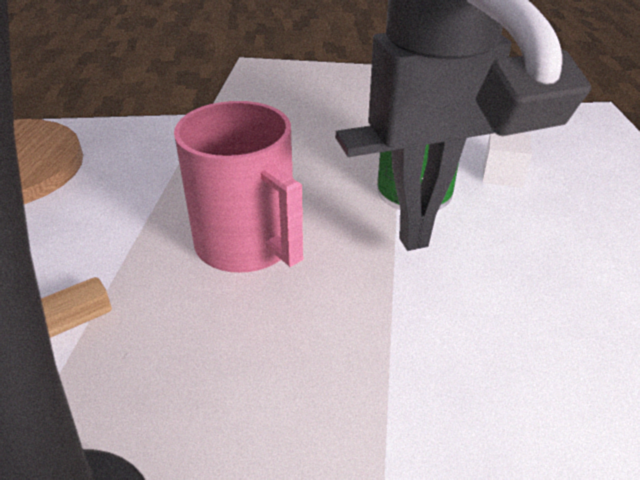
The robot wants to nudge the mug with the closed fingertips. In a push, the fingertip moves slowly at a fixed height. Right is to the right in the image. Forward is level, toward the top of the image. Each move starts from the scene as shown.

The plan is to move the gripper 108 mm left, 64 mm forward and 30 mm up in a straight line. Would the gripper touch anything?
Yes

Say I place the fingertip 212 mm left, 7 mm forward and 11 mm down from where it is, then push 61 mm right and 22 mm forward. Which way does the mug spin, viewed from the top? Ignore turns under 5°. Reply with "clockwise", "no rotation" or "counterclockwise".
clockwise

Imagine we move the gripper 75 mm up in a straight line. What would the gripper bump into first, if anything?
Nothing
